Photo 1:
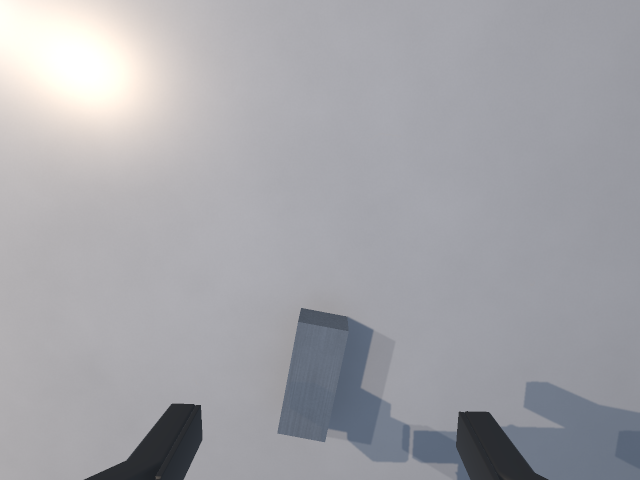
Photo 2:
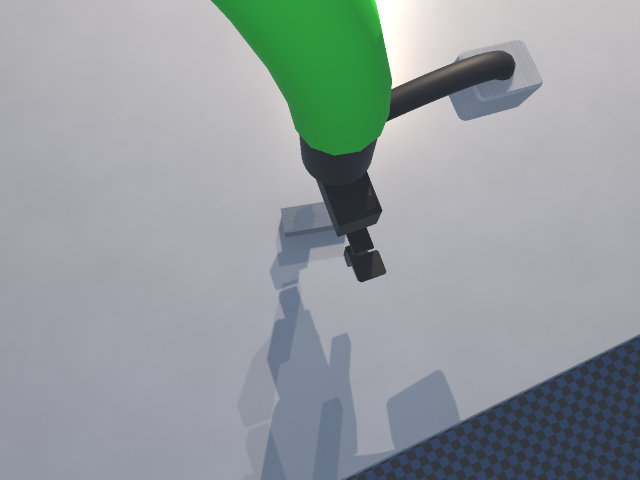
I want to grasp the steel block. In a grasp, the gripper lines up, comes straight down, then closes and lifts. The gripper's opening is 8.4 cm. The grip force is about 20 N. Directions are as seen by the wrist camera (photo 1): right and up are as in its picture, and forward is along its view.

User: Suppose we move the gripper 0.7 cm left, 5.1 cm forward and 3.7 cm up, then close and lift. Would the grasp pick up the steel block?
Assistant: No.

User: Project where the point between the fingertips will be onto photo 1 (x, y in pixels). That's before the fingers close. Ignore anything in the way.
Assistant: [310, 291]

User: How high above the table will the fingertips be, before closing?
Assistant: 0.9 cm
